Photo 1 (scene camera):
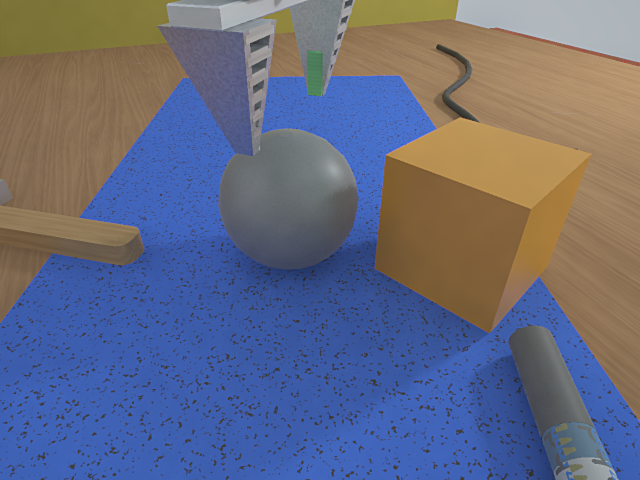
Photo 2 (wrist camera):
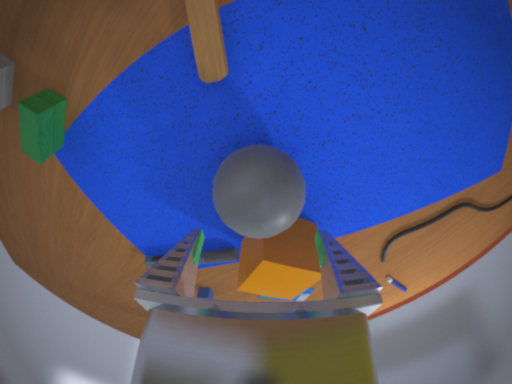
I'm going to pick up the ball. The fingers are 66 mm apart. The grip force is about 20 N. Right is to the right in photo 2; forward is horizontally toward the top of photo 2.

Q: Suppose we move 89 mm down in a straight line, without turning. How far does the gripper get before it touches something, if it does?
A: About 32 mm
